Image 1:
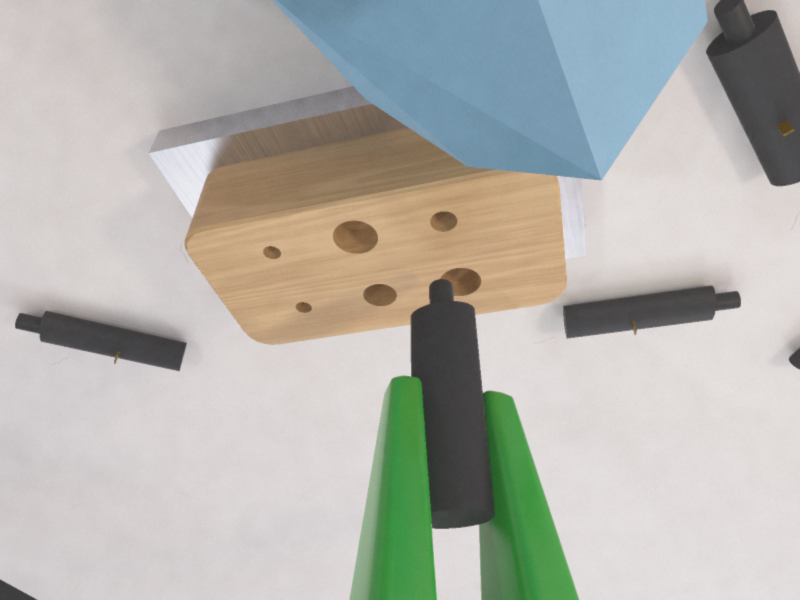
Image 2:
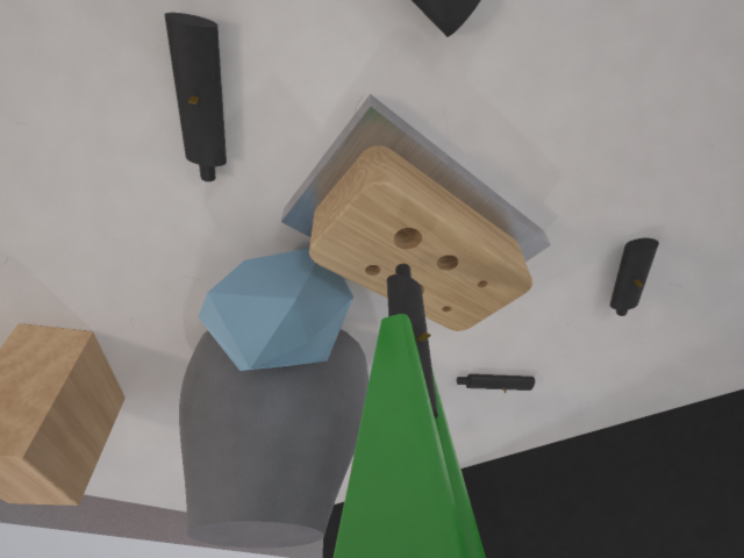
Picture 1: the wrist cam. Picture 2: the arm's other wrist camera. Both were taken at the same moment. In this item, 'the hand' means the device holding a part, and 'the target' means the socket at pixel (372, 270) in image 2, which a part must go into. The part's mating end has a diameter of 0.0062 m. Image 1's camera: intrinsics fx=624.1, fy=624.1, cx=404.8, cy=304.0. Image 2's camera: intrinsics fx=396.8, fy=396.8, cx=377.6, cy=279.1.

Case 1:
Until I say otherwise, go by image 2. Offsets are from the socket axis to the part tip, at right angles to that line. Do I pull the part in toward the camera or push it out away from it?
Push it out away from the camera, 8.2 mm.
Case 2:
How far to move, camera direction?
8.2 mm away from the camera.
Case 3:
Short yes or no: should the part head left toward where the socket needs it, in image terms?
Yes
